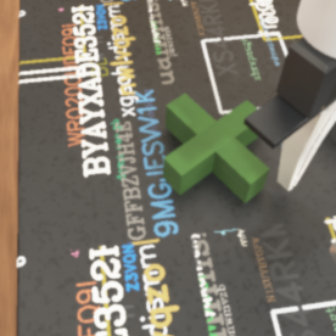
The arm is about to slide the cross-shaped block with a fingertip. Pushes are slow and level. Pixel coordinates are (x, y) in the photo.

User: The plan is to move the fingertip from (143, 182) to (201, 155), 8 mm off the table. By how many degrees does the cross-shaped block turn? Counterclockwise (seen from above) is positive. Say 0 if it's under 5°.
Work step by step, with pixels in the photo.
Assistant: In the photo, it goes mostly right.
The center of mass is at (214, 146). Projected to the push's height, it's at (213, 150).
The push's line passes through the center of mass.
Pushing right, through the center of mass, slides it with almost no turn.
Answer: 0
